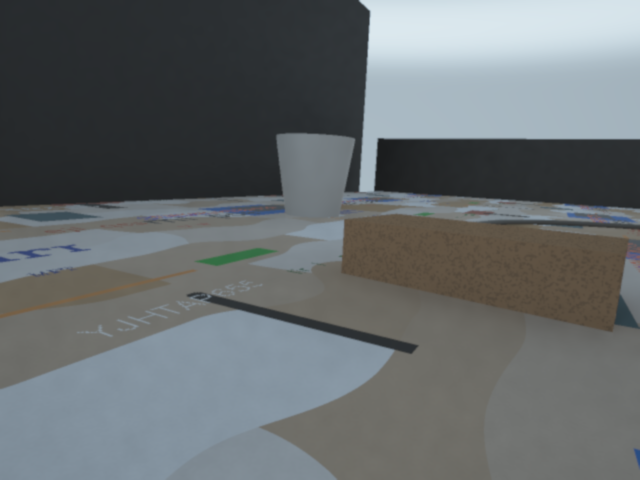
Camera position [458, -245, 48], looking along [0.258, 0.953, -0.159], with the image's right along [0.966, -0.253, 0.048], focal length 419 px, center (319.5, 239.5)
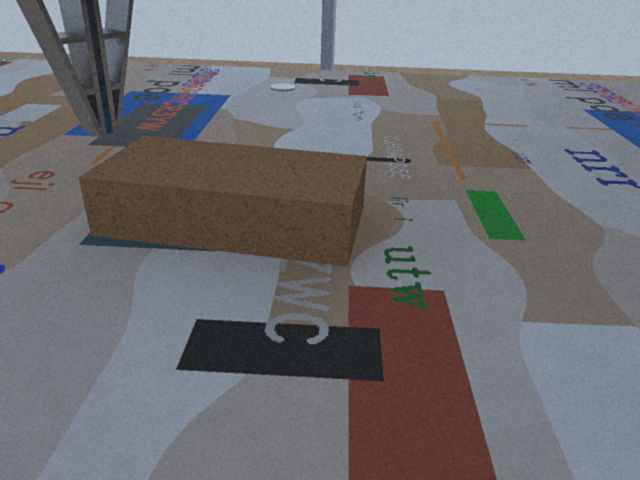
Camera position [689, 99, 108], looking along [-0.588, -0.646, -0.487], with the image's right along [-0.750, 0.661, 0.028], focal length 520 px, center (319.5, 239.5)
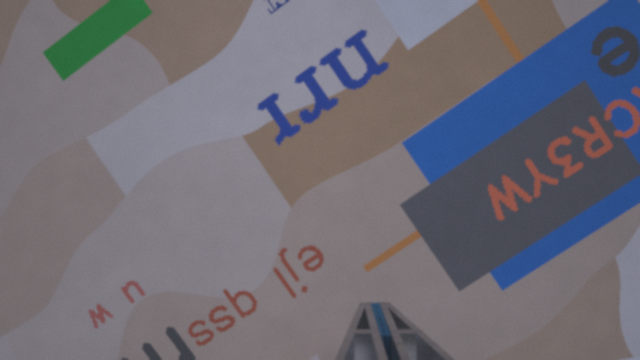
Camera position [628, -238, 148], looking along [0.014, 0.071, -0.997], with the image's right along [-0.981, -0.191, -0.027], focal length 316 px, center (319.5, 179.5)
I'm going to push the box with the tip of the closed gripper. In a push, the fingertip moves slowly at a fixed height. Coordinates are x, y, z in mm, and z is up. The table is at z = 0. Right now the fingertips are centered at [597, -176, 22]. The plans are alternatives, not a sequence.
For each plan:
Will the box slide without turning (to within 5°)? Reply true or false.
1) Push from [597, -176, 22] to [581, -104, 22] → true
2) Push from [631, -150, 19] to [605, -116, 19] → true
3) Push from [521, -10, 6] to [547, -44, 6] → true
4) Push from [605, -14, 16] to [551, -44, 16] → false
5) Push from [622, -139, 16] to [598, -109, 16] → true
